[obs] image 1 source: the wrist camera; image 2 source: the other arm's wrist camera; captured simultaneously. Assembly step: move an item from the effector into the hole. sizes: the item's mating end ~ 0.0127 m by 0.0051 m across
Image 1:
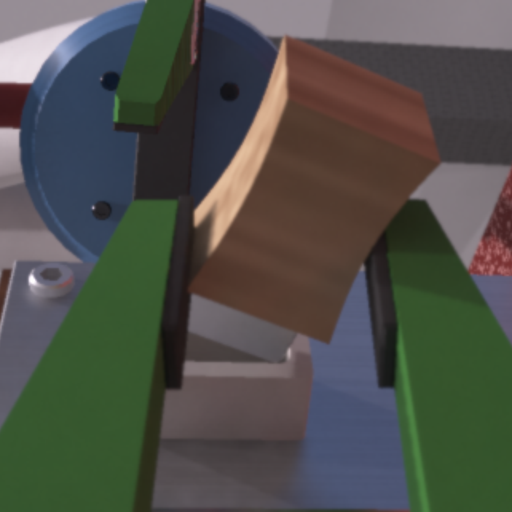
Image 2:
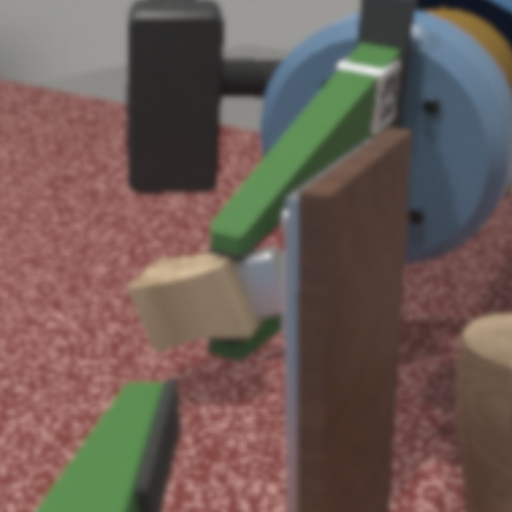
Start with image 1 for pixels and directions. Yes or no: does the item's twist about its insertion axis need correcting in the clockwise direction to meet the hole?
No
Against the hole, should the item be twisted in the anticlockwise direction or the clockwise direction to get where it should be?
anticlockwise
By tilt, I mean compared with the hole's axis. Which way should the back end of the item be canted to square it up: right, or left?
It should be canted left.
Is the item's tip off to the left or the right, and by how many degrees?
The left, 20°
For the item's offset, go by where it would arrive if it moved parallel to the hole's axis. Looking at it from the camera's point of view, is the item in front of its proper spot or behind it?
front
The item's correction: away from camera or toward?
Away from the camera.
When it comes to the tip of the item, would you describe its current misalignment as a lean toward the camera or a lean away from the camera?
Toward
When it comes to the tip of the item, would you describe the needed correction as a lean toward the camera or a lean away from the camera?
Away
